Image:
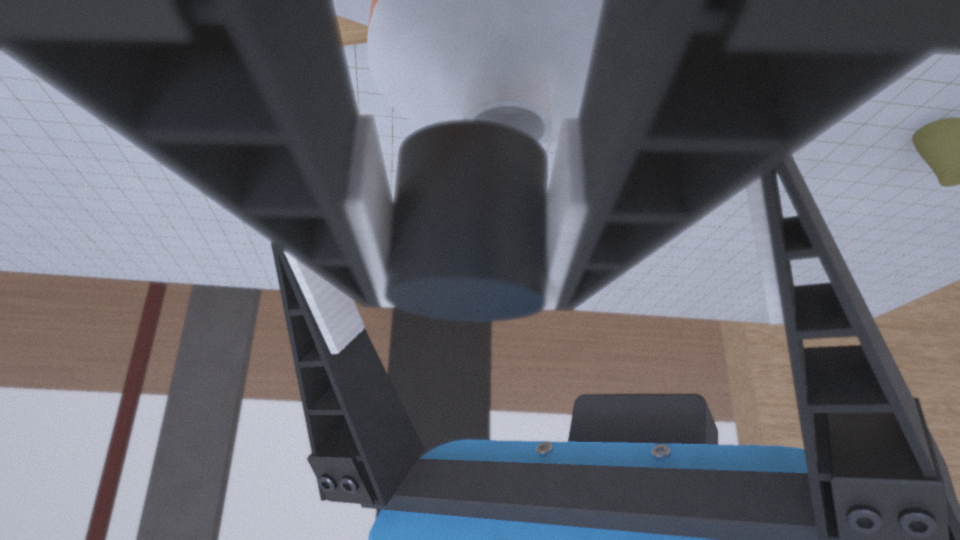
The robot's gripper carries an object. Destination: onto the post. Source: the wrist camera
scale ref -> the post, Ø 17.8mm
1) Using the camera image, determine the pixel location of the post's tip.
[507, 129]
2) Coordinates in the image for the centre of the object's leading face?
[473, 159]
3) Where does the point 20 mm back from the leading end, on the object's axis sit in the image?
[466, 278]
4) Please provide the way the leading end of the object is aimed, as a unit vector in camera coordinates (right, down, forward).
[0.05, -0.95, 0.32]
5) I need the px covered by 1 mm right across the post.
5.1
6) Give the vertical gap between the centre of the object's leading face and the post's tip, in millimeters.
17.7 mm
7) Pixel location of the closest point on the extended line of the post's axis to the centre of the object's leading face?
[507, 209]
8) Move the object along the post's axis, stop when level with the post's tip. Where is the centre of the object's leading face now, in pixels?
[475, 71]
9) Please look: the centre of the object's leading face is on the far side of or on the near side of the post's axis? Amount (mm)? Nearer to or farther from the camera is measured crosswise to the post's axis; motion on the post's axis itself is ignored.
Near side, 16.2 mm
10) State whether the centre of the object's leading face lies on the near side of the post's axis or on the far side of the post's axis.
Near side
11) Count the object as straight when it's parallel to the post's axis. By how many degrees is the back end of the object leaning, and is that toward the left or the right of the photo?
2°, toward the left.
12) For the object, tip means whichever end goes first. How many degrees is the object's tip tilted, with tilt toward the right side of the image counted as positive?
2°
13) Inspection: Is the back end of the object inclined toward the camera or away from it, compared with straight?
The back end is inclined 5° away from the camera.
